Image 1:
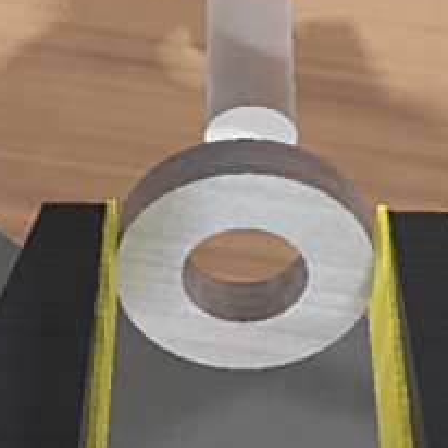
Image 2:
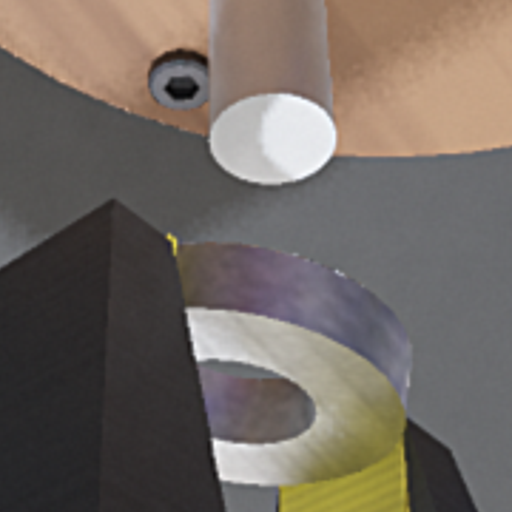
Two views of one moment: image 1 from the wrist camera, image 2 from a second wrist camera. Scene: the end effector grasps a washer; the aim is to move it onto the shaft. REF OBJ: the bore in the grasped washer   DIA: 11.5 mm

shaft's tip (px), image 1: (251, 137)
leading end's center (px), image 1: (243, 236)
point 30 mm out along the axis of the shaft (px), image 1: (255, 392)
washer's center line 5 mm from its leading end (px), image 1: (244, 273)
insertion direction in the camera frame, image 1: [0.04, -0.71, 0.70]
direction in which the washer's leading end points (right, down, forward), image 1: [0.03, -0.56, 0.83]
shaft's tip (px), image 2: (272, 139)
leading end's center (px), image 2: (243, 336)
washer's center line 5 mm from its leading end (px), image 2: (233, 398)
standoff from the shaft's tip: 16.1 mm
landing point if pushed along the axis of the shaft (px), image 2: (239, 173)
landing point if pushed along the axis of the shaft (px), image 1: (242, 110)
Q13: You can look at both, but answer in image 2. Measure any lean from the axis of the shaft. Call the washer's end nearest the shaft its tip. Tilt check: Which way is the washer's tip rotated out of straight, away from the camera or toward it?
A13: The tip is rotated 7° toward the camera.
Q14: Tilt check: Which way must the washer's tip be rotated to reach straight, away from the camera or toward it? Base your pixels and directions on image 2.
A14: The tip must be rotated 7° away from the camera.
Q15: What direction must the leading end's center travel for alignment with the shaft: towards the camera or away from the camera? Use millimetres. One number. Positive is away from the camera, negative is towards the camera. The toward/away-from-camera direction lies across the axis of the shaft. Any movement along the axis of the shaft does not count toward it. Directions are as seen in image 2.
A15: -3.5
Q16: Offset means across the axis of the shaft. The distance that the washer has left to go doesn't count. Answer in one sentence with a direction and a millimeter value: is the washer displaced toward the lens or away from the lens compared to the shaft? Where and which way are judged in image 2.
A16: It is displaced 3.5 mm away from the lens.
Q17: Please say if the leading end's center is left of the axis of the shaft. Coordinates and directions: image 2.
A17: yes
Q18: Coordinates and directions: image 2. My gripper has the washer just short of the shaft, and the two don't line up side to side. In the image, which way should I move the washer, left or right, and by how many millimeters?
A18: Right, 2.6 mm
